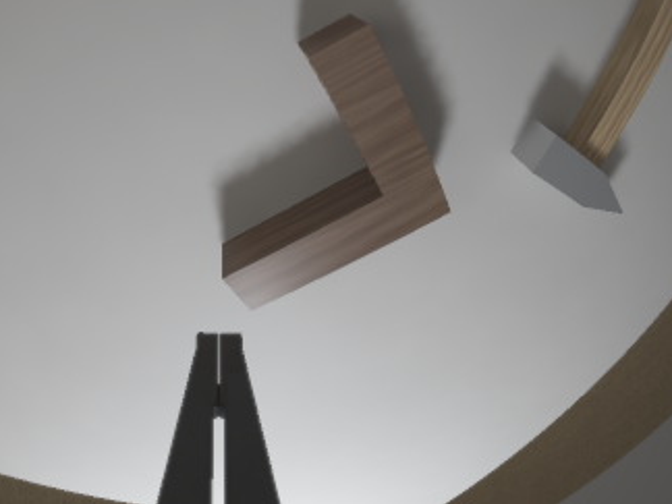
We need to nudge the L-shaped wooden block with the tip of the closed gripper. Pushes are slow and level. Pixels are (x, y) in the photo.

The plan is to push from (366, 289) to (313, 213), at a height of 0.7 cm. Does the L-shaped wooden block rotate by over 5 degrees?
Yes.
